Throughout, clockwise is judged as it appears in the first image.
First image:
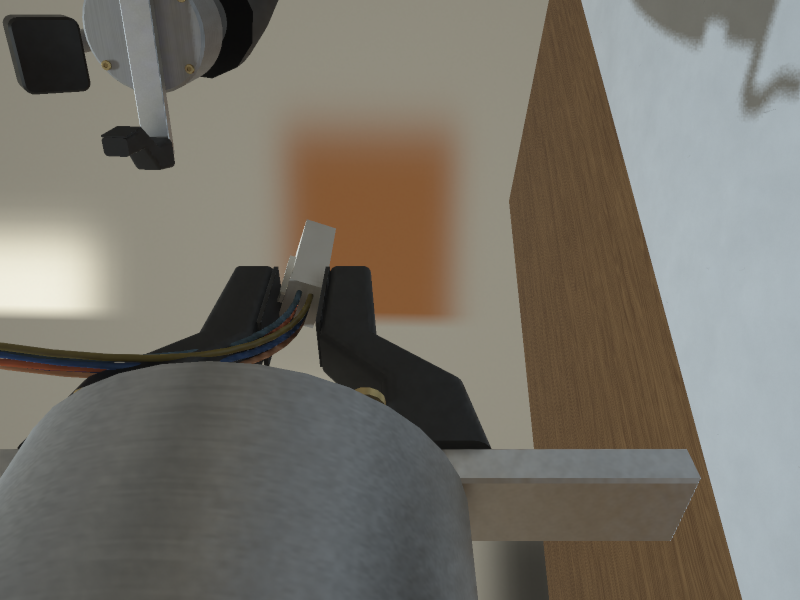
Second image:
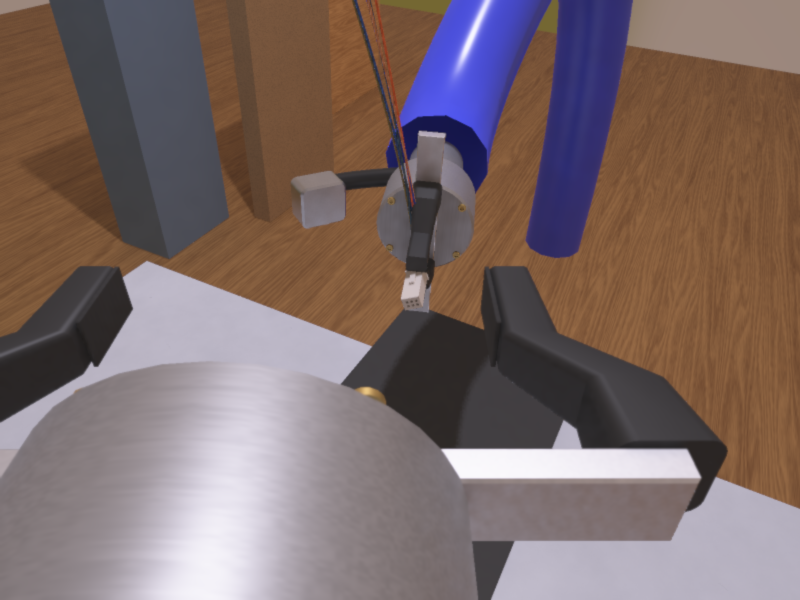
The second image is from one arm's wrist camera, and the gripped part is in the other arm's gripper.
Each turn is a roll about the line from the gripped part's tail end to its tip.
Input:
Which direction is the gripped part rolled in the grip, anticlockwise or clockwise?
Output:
Clockwise

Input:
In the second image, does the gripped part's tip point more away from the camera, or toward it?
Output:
Toward
